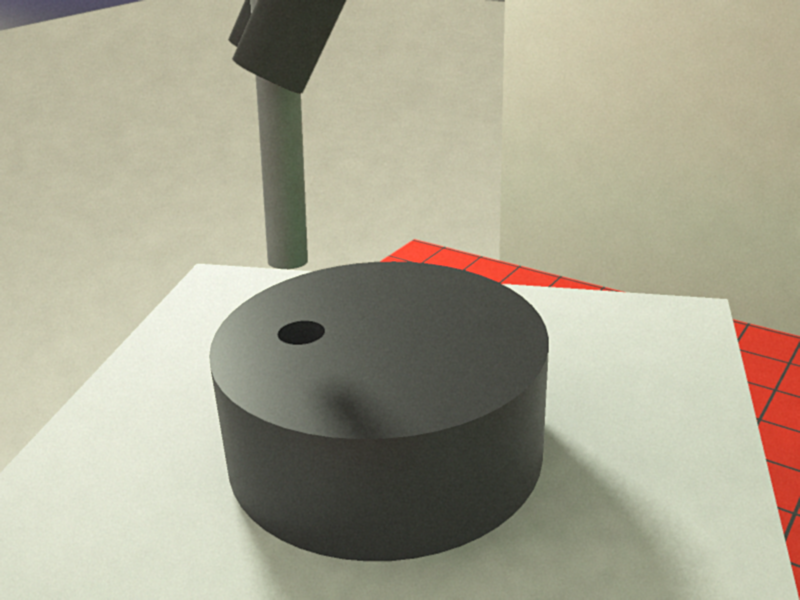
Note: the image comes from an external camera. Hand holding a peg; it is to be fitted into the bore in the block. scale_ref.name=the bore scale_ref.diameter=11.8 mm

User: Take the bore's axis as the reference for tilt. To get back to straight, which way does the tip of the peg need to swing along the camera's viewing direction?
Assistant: Away from the camera
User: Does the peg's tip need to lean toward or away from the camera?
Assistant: It needs to lean away from the camera.
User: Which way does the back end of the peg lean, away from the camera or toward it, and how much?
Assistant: Away from the camera, 3 degrees.
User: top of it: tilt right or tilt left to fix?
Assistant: left
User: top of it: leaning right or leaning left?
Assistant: right
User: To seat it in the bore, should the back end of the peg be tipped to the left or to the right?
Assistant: left
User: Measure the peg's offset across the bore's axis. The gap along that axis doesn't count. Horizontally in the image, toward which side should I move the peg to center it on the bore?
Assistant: The right.
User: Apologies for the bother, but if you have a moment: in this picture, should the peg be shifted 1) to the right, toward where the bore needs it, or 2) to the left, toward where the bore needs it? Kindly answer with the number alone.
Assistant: 1
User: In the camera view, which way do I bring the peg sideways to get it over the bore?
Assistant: To the right
